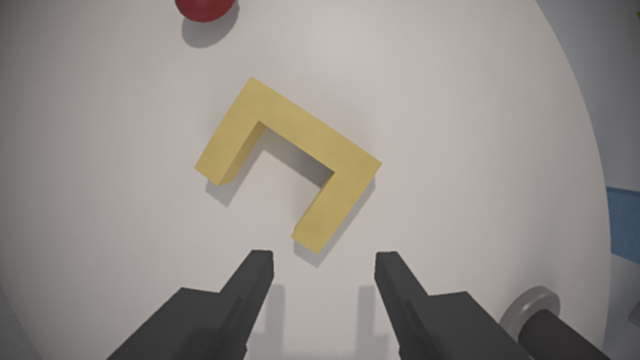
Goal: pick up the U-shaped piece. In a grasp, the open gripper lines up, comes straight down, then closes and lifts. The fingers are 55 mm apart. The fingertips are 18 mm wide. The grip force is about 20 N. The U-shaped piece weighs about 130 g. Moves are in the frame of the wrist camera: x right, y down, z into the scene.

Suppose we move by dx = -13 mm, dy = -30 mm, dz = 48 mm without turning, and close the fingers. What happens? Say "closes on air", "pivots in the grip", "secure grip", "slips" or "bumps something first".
bumps something first

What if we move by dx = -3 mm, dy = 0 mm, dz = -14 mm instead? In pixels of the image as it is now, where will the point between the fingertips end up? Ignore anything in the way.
[317, 274]

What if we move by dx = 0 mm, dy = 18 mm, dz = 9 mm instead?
[323, 289]
